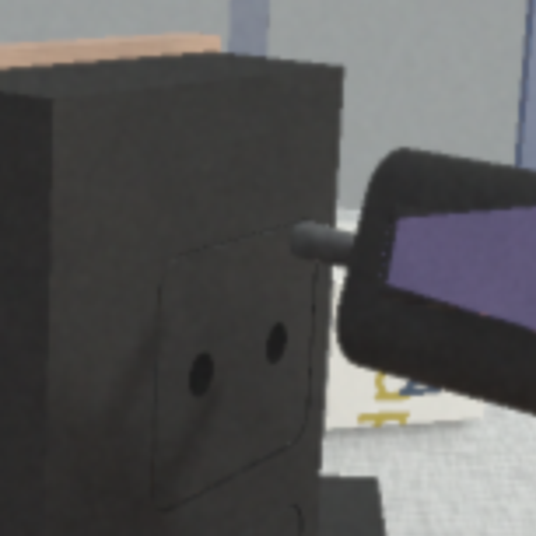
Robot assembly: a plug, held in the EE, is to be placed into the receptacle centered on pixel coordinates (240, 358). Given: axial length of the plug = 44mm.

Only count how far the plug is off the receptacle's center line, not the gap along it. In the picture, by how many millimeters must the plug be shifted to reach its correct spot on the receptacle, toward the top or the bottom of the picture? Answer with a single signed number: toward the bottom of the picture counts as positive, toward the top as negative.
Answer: +15.5 mm
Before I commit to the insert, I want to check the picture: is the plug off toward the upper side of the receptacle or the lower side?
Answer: It's off toward the upper side in the picture.
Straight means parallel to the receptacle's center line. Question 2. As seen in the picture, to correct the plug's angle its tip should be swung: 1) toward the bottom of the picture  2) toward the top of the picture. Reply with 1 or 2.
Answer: 1
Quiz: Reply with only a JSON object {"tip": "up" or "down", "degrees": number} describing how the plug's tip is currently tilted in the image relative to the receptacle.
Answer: {"tip": "up", "degrees": 3.5}
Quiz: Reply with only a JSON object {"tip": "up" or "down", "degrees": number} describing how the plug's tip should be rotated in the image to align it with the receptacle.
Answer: {"tip": "down", "degrees": 3.5}
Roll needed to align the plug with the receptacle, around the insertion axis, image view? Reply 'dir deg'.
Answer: ccw 16.6
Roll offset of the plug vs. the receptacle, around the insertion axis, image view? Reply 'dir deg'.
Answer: cw 16.6
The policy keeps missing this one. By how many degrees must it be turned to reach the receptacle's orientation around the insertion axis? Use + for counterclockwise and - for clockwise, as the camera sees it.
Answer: 16.6°
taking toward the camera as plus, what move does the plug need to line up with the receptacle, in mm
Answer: -4.0 mm
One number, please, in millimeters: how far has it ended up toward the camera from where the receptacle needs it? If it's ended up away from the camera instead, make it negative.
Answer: +4.0 mm
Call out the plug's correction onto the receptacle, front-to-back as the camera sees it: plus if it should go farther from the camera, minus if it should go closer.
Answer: +4.0 mm
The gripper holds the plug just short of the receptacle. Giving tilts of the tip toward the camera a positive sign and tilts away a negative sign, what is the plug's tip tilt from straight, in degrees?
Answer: -13.6°
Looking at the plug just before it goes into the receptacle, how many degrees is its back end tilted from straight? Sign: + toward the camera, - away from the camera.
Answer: +13.6°
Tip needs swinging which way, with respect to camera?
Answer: Toward the camera.
